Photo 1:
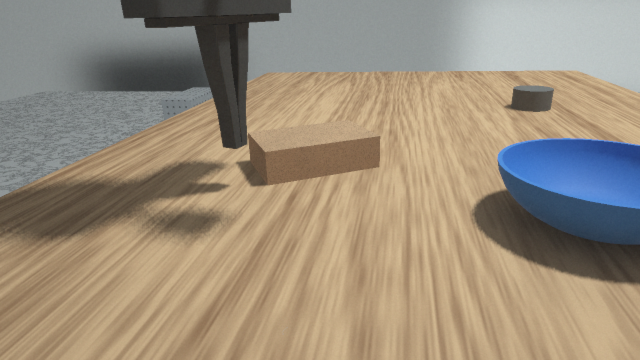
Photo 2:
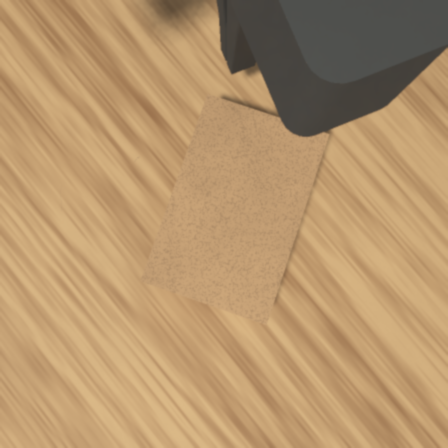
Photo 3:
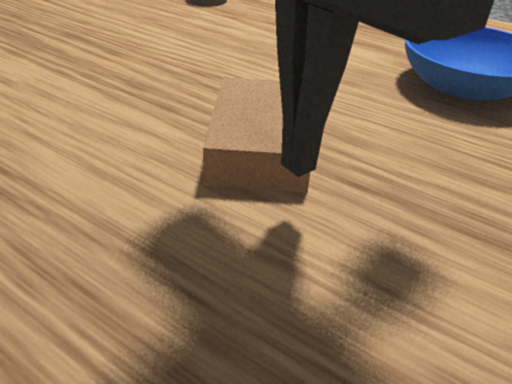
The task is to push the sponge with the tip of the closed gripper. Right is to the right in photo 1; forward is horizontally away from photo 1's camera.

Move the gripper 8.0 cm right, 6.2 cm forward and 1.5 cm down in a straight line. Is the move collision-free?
No.
